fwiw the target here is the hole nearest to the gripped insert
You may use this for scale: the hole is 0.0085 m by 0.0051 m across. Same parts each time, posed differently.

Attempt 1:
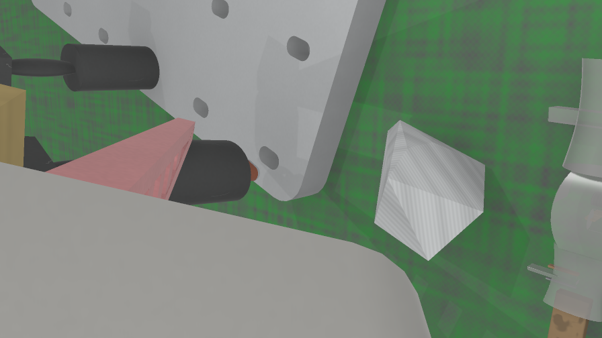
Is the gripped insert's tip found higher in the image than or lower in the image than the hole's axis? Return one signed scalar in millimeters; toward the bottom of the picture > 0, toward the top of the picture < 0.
+2
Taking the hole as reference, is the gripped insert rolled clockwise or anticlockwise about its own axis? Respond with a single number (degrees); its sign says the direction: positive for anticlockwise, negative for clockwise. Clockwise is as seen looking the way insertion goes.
-5
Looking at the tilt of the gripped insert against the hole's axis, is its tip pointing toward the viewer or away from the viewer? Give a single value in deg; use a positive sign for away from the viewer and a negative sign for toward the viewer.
+4
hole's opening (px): (268, 157)
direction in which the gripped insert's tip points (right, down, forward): [0.66, -0.03, 0.75]

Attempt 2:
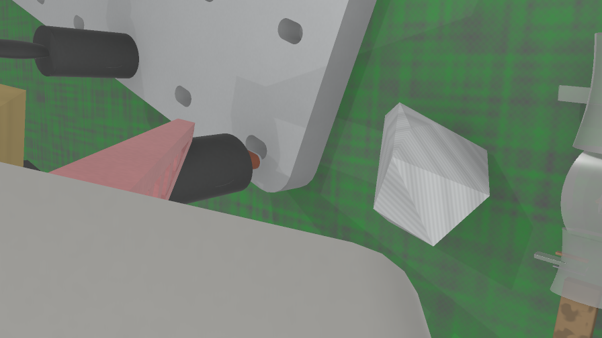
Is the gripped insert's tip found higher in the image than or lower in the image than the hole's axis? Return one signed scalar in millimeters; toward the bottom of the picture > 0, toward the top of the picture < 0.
+3
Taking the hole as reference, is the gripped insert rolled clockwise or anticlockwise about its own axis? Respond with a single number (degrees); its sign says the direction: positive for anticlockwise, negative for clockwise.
+8
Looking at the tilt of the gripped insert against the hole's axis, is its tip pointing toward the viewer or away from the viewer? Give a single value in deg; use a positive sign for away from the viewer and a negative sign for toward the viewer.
-2
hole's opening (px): (255, 147)
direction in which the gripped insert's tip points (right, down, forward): [0.67, -0.15, 0.72]

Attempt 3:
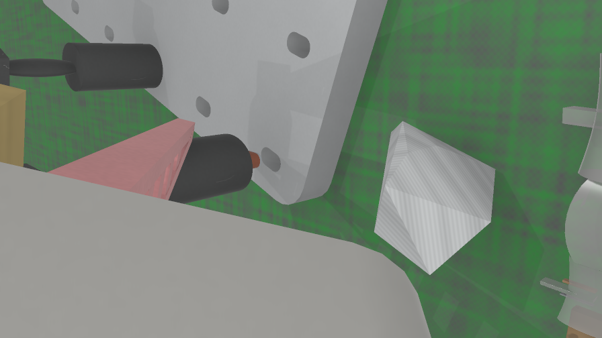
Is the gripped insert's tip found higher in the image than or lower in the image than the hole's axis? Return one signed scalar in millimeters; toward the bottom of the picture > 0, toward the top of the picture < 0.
-1
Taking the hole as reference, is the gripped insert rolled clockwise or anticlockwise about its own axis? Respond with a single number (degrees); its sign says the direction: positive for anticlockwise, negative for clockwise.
+16
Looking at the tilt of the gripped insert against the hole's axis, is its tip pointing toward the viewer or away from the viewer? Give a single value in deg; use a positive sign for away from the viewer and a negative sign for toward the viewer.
+4
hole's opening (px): (270, 159)
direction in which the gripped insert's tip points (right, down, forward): [0.67, -0.15, 0.72]

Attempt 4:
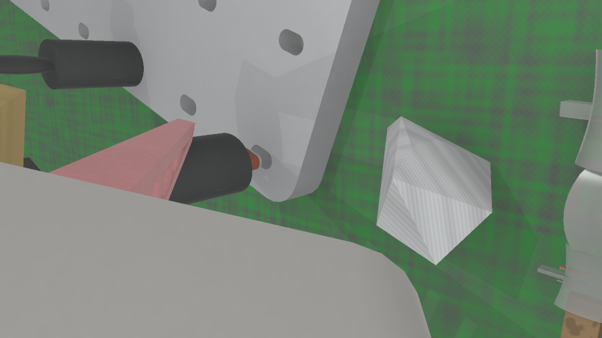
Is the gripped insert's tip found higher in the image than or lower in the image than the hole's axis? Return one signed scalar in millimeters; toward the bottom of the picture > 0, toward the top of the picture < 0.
0
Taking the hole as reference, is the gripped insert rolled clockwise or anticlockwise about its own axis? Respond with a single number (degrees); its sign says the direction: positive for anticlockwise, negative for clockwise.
0
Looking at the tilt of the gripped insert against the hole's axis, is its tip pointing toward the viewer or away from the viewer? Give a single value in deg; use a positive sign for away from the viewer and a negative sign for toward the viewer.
0
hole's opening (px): (261, 157)
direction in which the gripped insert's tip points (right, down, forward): [0.67, -0.15, 0.72]

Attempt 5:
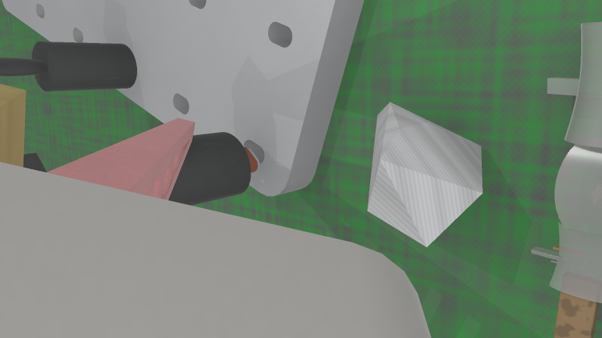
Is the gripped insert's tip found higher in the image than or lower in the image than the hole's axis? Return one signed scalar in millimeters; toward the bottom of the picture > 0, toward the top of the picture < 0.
+2
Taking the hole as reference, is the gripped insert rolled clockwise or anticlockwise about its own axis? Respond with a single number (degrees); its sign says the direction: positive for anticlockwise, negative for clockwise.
-21
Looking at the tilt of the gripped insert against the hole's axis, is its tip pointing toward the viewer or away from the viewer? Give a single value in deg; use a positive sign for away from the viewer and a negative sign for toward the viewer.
+2
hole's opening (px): (253, 151)
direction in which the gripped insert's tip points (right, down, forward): [0.65, -0.15, 0.74]
